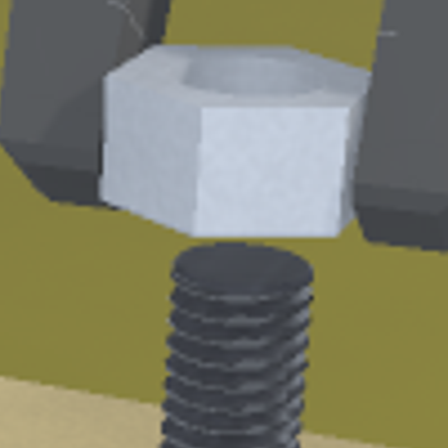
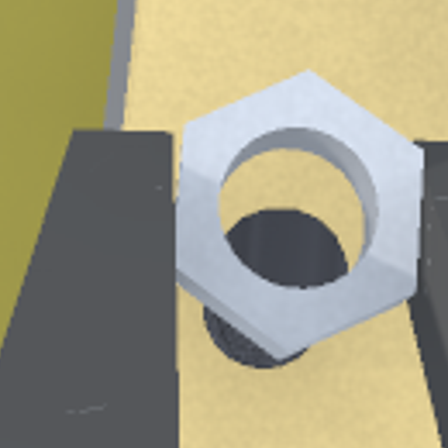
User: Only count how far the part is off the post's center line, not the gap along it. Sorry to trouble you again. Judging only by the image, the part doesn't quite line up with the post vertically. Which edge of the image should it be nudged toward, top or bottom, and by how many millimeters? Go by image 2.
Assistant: Bottom, 2.9 mm
